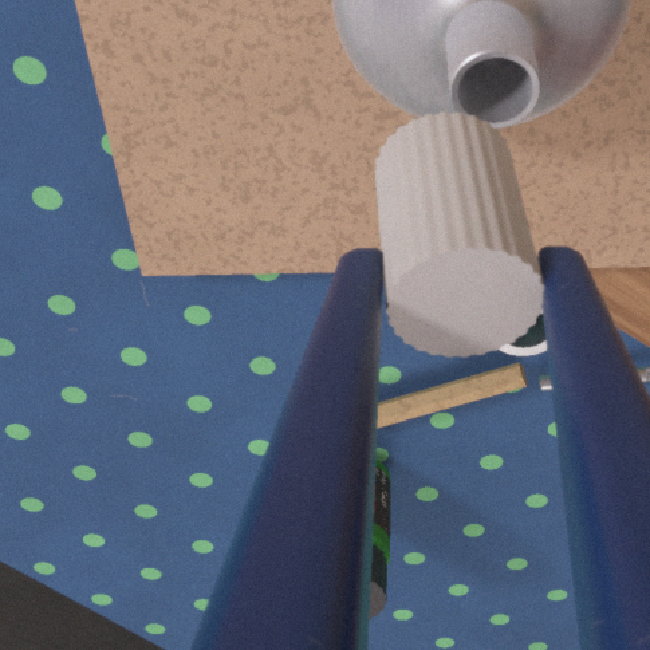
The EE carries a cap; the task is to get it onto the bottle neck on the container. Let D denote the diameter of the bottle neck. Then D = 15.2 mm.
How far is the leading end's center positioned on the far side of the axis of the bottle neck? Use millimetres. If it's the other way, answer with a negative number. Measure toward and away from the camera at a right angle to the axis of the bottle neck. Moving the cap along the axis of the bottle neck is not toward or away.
+5
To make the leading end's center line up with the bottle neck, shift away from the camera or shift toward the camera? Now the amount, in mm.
5 mm toward
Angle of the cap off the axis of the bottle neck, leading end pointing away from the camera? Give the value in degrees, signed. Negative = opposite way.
-4
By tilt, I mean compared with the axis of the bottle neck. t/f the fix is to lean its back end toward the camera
true
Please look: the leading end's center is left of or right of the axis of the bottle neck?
Left
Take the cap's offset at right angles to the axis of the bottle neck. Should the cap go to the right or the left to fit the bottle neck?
It should go to the right.
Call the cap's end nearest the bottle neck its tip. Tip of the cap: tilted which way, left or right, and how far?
4° to the left
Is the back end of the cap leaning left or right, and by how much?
Right, 4°
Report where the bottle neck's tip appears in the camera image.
[495, 91]
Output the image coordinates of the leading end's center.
[443, 167]
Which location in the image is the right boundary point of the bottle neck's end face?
[541, 86]
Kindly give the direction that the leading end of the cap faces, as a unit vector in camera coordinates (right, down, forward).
[-0.09, -0.66, 0.75]
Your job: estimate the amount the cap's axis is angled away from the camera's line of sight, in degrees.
40
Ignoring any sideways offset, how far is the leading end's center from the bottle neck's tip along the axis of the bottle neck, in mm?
13 mm
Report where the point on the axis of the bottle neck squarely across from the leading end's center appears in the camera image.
[501, 133]
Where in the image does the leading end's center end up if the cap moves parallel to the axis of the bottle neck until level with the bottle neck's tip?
[441, 123]
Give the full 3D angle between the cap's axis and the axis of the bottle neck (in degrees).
6
